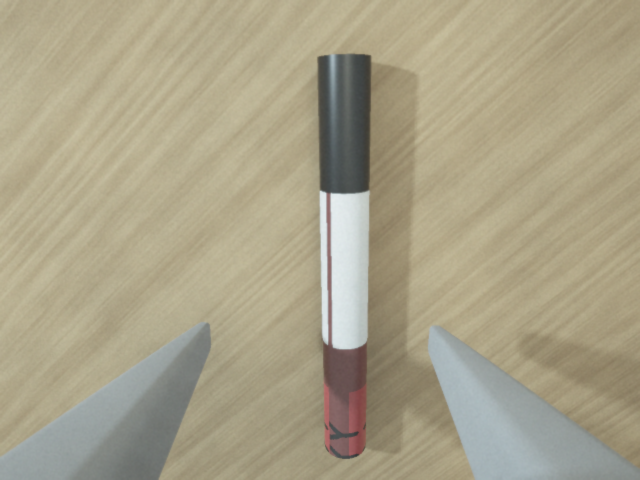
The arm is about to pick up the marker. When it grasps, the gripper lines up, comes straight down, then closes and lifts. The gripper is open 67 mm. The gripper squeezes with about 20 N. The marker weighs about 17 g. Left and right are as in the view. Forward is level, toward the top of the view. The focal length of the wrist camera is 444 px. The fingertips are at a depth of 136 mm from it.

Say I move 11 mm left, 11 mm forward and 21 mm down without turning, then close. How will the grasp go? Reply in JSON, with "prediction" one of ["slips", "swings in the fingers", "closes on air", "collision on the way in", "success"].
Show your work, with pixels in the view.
Open fingertips: (189, 275) and (384, 278)
Their height above the table: 8 mm
Way in: clear.
The fingers overlap it by 8 mm from their tips.
Width at the pads: 16 mm
Once gripped, the pads press on it head-on.
Weight: about 17 g
Center of mass: (344, 274), 1 mm horizontally from the middle of where it's gripped
The pads can hold that.
Answer: {"prediction": "success"}
